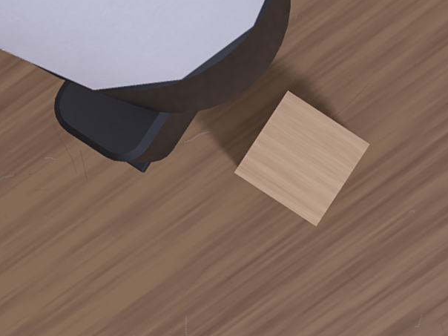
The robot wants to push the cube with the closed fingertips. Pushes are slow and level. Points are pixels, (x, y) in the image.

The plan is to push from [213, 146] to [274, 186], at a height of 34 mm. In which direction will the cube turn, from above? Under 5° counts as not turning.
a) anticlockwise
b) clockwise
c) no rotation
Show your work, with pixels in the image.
In the image, it goes mostly right.
The center of mass is at [301, 158].
The push's line passes below the center of mass.
Pushing right, below the center of mass, turns it counterclockwise.
Answer: a
